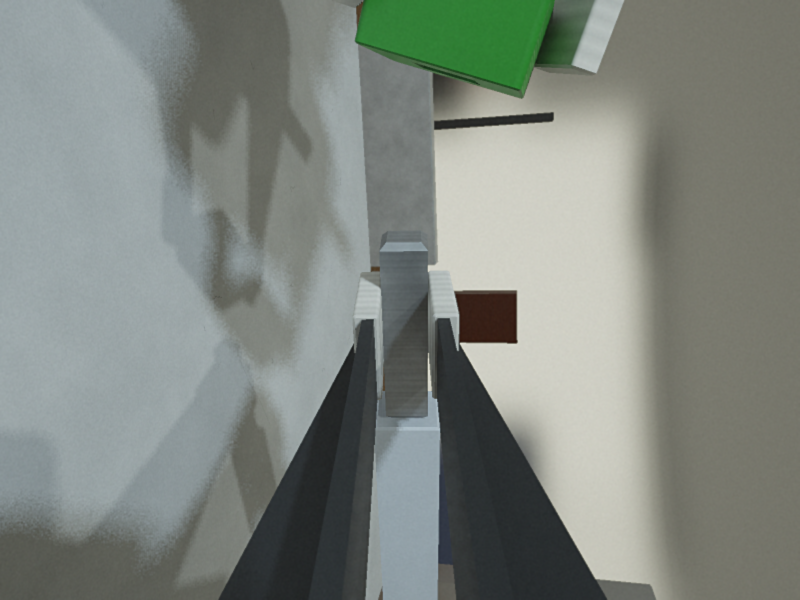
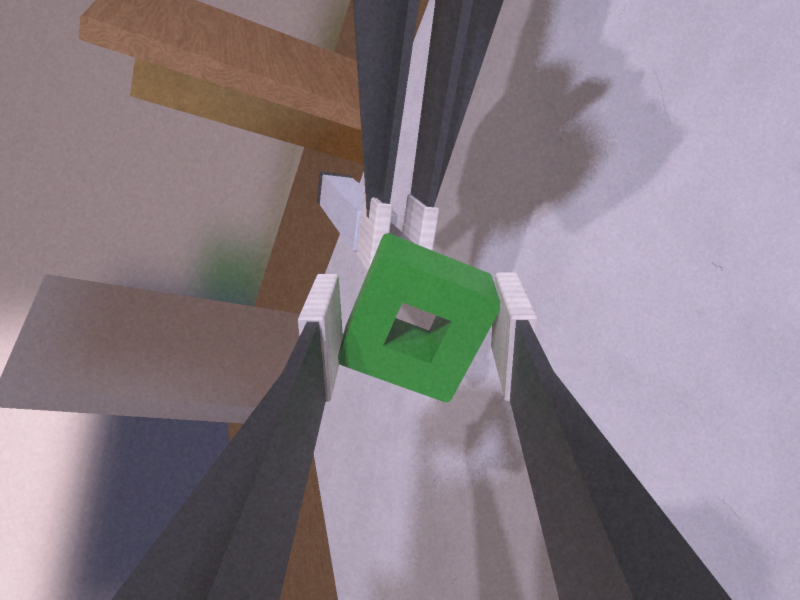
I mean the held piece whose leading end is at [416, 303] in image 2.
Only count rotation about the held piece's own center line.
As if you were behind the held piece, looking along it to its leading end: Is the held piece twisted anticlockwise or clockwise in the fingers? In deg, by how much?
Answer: Clockwise, 23°
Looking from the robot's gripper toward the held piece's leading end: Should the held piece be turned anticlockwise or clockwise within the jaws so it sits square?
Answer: Anticlockwise
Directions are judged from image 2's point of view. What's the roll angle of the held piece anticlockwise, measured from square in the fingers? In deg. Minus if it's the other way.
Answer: -23
